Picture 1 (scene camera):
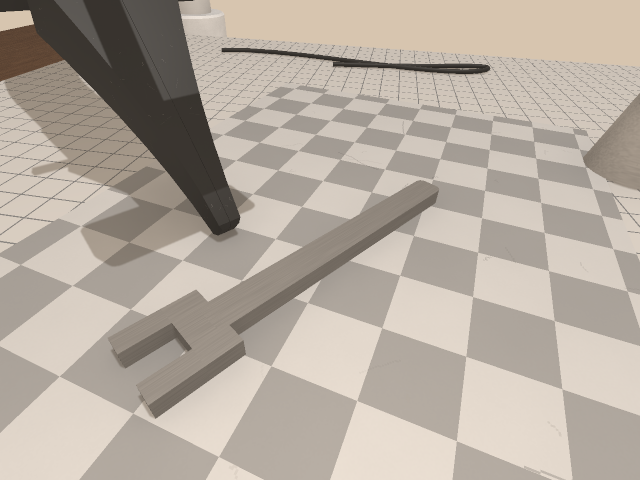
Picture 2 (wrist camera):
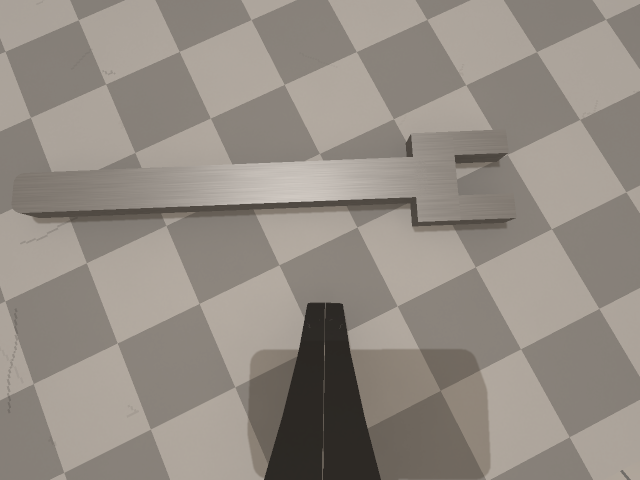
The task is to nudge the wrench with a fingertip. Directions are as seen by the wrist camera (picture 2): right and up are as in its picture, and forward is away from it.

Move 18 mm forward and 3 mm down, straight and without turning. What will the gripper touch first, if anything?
The table
